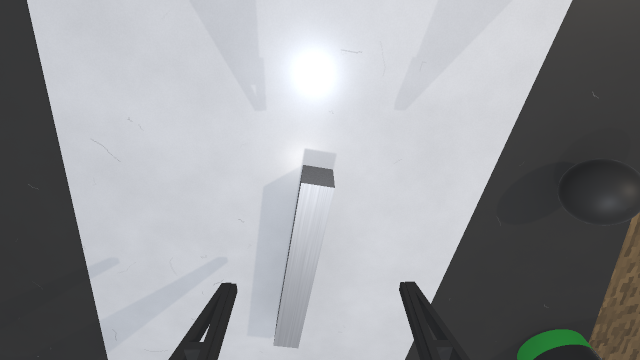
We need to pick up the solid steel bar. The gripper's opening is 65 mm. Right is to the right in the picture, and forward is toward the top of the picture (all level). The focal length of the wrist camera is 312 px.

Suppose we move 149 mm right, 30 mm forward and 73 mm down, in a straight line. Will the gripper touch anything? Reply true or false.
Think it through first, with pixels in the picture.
Path of the gripper's tip: (318, 286) to (580, 148)
Height above the table: 97 mm to 24 mm
Nothing is in the way.
Answer: false

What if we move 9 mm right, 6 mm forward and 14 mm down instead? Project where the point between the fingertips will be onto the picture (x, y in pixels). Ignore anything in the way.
(338, 249)

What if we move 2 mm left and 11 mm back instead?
(314, 306)

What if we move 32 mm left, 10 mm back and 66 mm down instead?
(264, 214)

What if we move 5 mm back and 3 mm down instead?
(318, 289)
